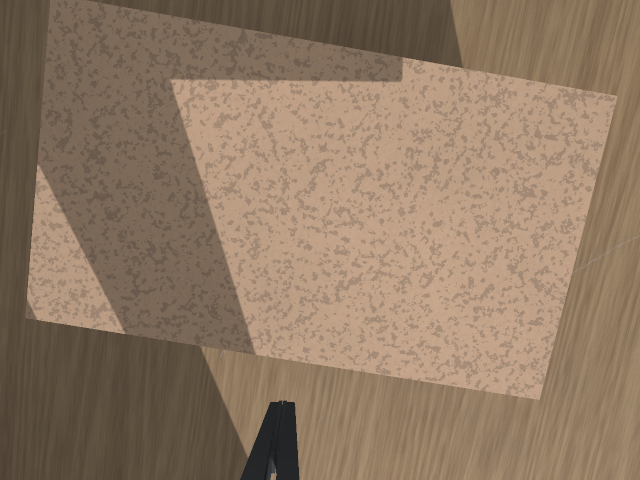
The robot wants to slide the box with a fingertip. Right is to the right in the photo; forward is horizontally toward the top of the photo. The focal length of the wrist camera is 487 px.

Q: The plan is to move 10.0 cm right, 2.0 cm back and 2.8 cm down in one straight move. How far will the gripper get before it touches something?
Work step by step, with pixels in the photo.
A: Path of the gripper's tip: [283, 409] to [557, 420]
Height above the table: 3.5 cm to 0.7 cm
Nothing is in the way.
Answer: All the way

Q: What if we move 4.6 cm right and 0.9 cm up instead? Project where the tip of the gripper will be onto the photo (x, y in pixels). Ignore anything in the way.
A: [437, 424]

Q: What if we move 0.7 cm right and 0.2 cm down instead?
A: [305, 405]

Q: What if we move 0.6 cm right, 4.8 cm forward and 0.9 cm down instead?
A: [301, 251]

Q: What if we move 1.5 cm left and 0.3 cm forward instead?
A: [235, 399]
